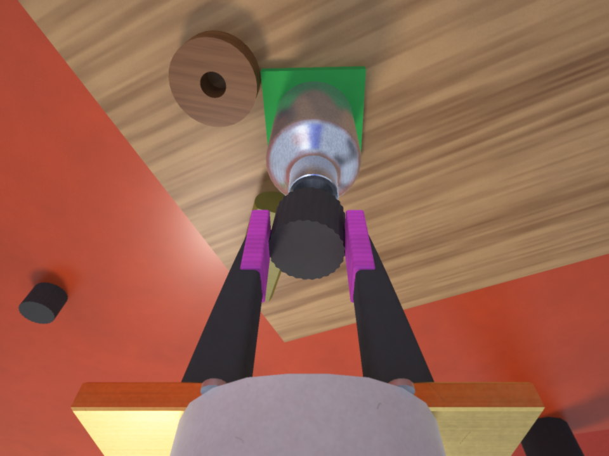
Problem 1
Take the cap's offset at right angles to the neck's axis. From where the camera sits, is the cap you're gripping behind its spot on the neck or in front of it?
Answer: Behind

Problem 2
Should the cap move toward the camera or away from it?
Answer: toward

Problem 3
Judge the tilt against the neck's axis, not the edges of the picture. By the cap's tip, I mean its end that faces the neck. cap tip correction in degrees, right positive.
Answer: -3.5

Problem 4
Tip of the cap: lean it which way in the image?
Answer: Left

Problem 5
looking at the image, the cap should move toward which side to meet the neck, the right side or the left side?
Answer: the right side
